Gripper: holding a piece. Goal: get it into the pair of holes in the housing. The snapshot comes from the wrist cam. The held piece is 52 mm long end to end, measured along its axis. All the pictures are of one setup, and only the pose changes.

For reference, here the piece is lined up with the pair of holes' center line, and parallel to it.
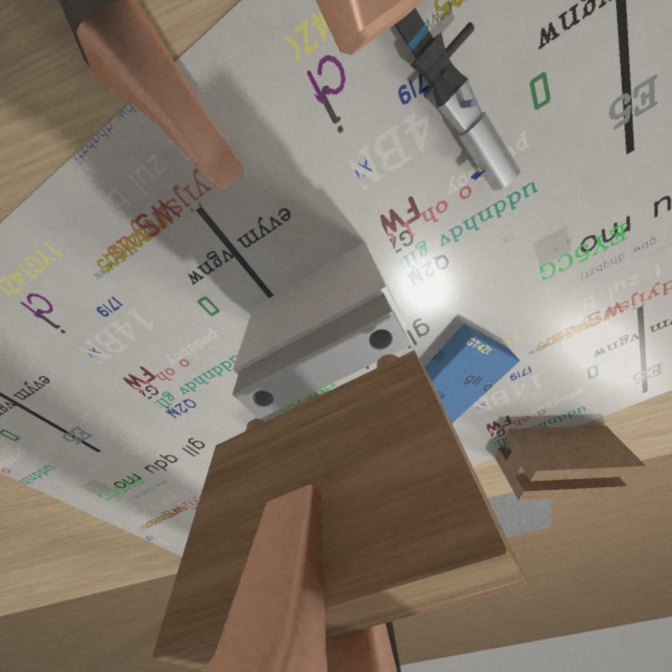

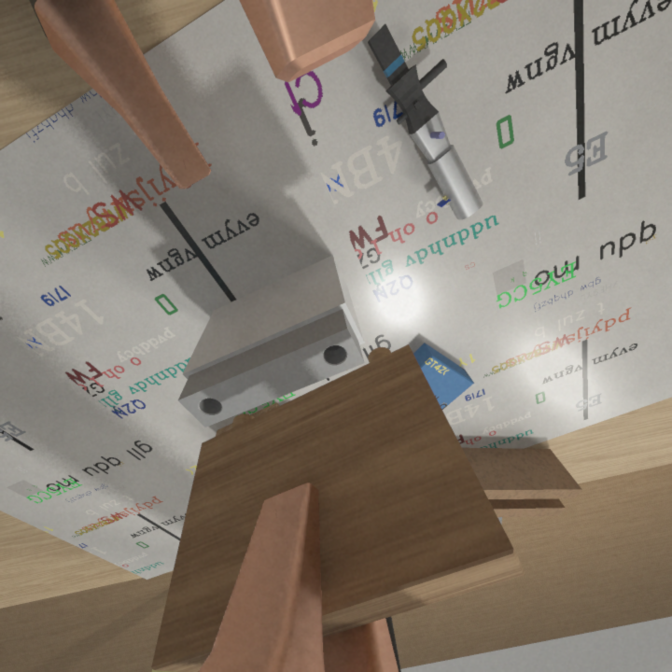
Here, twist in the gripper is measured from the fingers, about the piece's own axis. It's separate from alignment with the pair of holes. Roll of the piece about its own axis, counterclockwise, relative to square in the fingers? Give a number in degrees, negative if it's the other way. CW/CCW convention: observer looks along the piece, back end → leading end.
-2

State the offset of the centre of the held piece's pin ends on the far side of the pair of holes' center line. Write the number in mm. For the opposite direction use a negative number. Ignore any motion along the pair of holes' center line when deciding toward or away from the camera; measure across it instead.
-6.0

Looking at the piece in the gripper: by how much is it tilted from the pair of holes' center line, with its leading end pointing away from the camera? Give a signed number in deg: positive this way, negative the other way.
-4

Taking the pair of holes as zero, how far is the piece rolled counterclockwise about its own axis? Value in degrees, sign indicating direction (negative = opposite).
+4
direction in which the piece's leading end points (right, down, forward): [-0.14, -0.60, 0.79]

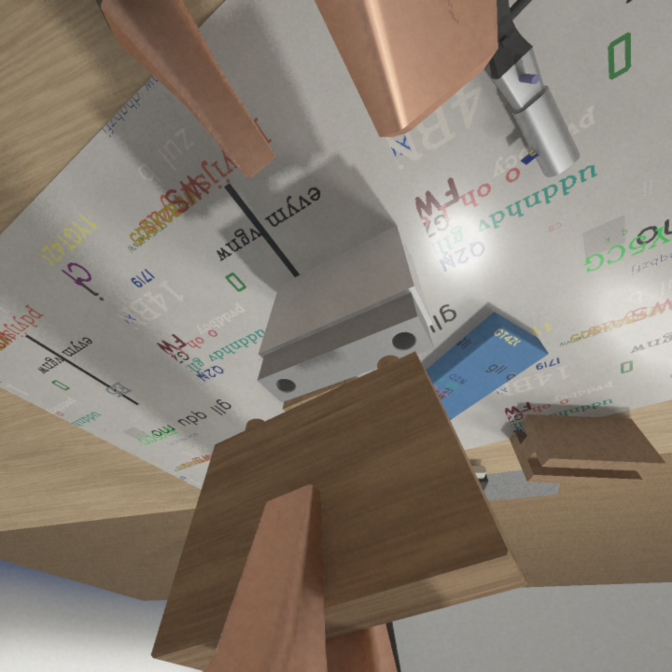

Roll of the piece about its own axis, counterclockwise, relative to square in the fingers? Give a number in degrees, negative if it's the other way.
-1

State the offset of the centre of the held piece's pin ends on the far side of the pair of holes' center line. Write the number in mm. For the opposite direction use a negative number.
-1.7

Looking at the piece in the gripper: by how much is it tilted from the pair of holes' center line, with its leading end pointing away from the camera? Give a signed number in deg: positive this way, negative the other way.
+8

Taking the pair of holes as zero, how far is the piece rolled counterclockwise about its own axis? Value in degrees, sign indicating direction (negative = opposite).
-1
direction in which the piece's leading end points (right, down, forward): [-0.06, -0.55, 0.83]

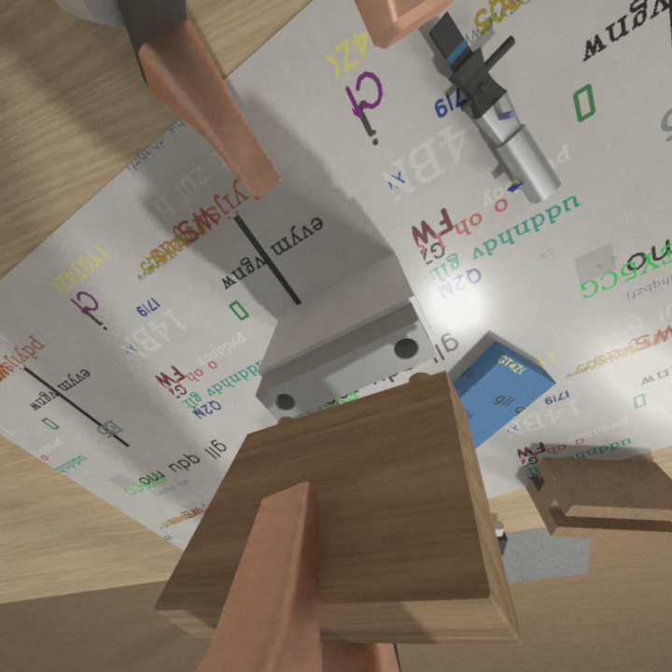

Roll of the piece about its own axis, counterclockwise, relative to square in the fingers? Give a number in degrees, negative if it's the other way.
+1

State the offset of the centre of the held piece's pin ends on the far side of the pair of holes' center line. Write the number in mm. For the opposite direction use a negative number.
+1.9

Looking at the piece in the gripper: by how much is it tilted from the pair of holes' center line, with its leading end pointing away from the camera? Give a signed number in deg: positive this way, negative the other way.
0

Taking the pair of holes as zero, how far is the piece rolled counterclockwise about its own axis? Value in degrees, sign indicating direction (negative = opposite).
0
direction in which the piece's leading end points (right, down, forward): [0.18, -0.50, 0.85]

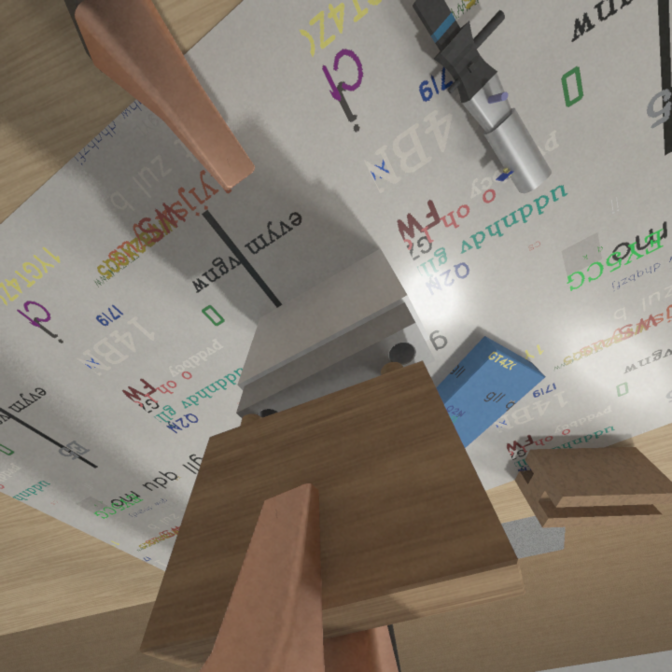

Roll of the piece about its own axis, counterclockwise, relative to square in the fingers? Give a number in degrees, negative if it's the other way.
-7

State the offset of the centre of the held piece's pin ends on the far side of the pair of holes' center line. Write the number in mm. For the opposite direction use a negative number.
+2.6

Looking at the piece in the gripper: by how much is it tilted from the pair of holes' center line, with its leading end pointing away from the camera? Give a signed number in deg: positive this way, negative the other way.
-2

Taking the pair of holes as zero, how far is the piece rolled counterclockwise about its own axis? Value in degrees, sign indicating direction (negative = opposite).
-7
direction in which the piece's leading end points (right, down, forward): [-0.06, -0.55, 0.83]

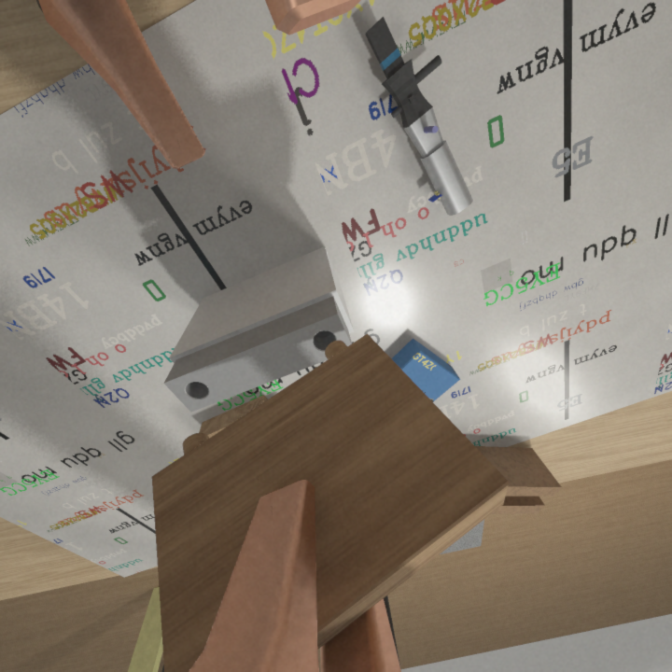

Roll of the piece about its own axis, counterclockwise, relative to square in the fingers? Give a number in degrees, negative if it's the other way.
-5

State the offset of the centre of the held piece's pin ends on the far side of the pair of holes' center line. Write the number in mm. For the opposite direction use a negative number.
-2.2

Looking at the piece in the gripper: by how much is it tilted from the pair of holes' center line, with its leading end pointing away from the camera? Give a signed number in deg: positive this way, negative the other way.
-1

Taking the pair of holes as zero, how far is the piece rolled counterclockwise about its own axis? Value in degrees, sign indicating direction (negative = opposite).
+1
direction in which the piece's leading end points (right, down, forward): [-0.46, -0.56, 0.69]

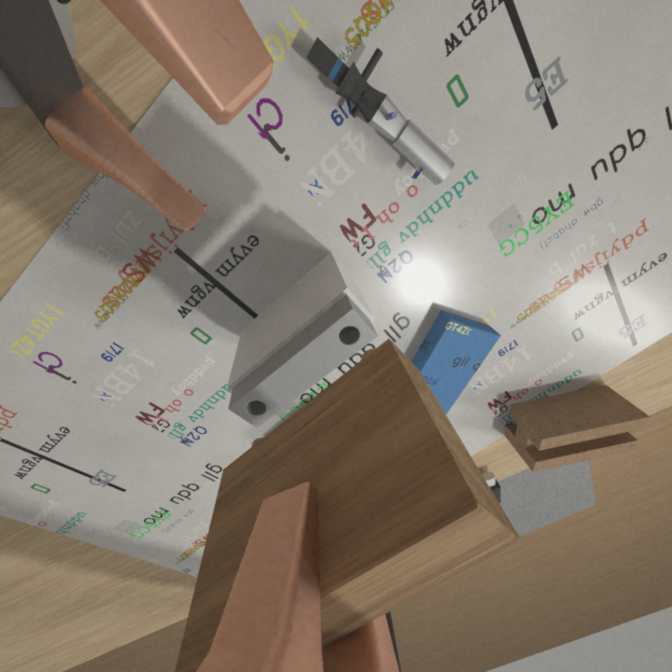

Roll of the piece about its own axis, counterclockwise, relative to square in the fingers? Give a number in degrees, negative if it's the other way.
+11

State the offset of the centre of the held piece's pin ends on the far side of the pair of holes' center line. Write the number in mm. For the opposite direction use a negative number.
-3.3

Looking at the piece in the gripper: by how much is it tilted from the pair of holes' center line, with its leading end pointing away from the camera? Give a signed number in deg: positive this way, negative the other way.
+2

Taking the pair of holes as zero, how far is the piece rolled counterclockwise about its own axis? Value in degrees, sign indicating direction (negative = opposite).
+2
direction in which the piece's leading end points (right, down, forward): [-0.11, -0.47, 0.88]

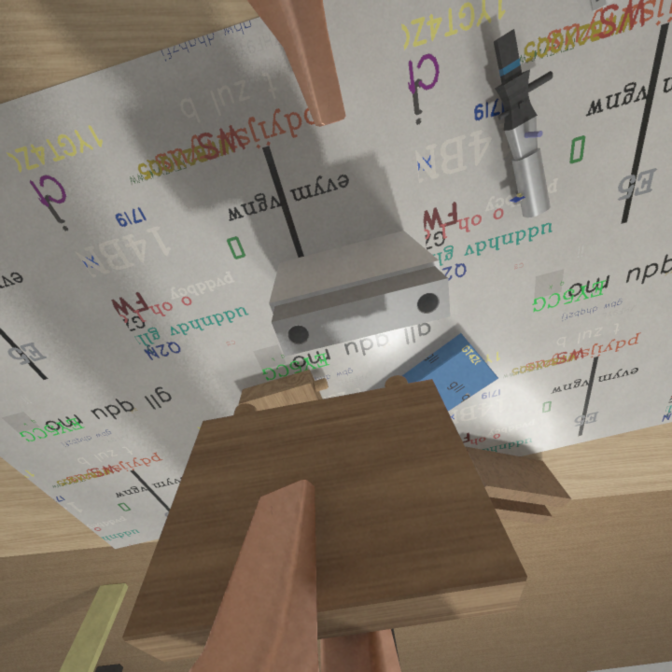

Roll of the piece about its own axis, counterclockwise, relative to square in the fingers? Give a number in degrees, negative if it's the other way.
-20

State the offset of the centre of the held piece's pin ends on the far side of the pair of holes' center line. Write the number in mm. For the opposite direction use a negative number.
+11.1

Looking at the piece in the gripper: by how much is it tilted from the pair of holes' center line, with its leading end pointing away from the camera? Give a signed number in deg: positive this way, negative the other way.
-3

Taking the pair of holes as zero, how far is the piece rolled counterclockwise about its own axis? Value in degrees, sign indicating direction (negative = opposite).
-3
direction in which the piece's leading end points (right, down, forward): [-0.06, -0.55, 0.83]
